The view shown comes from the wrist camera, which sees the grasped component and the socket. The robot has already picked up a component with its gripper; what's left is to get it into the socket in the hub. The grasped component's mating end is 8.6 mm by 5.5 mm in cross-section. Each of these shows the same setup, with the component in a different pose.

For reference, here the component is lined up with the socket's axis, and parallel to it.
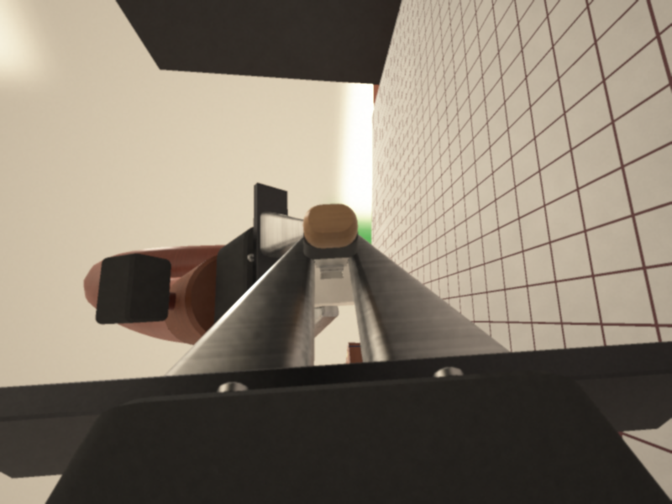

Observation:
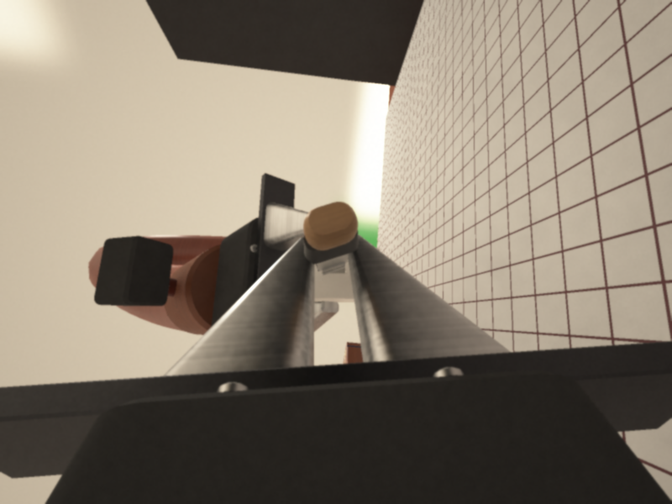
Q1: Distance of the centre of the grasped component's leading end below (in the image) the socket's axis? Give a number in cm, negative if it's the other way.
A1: 0.2
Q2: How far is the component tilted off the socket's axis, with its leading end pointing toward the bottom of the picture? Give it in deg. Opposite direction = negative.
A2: 0.0
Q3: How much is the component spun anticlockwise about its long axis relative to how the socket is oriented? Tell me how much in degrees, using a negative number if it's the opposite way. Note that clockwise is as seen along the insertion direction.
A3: 19.0
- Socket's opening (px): (334, 265)
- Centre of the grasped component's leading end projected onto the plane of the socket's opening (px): (331, 269)

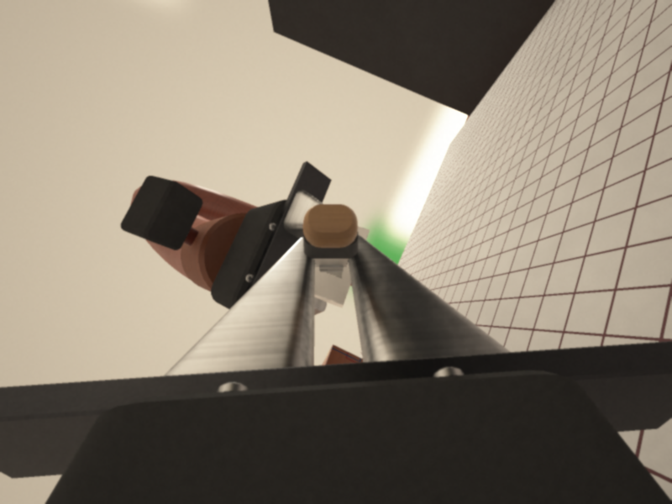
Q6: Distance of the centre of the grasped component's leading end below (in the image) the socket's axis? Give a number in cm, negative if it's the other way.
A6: 0.2
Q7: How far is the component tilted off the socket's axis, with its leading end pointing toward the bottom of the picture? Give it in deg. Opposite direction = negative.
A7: 0.0
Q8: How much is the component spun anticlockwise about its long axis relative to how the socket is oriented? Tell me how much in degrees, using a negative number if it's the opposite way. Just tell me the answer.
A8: 20.3
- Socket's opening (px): (333, 266)
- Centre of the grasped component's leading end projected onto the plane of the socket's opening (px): (331, 270)

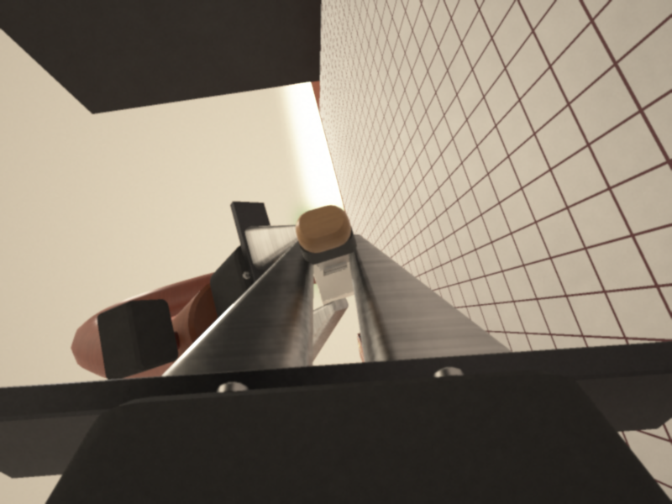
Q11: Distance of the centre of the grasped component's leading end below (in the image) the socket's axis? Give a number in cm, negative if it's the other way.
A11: 0.3
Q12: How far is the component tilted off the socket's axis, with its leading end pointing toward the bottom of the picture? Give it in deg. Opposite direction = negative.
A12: -1.3
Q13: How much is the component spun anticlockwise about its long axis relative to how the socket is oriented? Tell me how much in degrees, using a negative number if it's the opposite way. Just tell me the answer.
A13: -1.7
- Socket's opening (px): (332, 265)
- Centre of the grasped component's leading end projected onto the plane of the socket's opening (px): (334, 271)

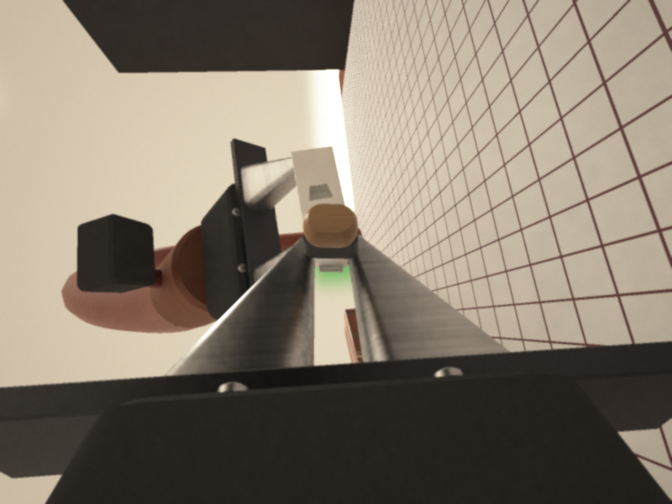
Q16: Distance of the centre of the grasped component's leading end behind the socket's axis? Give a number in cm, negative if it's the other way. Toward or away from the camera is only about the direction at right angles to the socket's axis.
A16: -3.1
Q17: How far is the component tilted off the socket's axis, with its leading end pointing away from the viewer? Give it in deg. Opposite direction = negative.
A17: 0.5
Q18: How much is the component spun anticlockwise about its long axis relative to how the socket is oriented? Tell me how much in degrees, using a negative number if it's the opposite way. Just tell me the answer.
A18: -11.6
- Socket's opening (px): (319, 191)
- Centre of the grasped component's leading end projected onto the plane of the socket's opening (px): (331, 265)

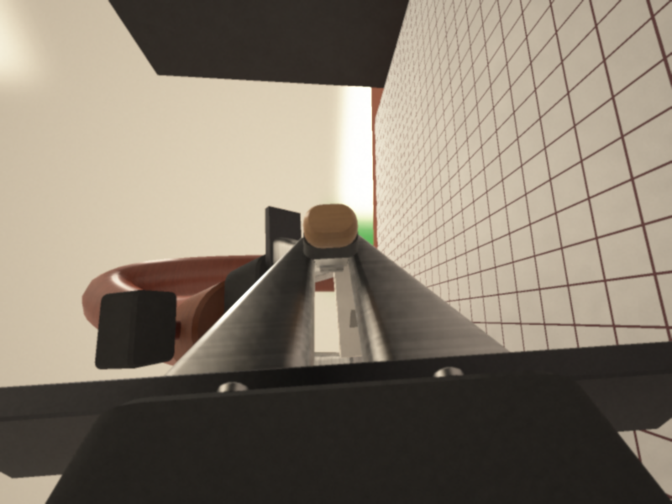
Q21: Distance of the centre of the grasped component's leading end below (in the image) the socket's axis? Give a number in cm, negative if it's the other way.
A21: -2.0
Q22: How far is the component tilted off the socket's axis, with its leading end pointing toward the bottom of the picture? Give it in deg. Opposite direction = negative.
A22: 0.0
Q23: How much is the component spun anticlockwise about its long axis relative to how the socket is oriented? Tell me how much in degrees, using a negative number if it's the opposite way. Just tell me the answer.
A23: -0.8
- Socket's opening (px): (361, 317)
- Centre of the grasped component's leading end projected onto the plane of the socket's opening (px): (331, 266)

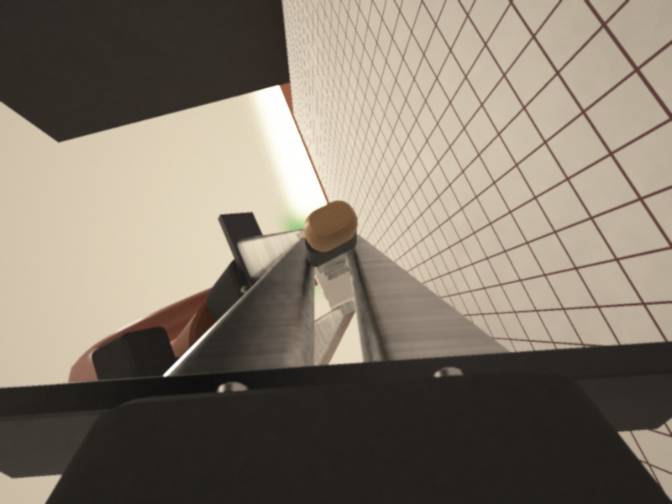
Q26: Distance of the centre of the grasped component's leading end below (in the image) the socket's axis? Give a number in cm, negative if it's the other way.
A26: 0.0
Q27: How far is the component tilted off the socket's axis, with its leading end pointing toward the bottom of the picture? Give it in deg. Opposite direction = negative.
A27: 0.0
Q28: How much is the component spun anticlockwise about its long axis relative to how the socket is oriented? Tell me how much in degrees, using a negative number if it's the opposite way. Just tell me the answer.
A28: 2.2
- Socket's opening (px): (336, 268)
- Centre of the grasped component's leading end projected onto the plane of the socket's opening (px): (331, 269)
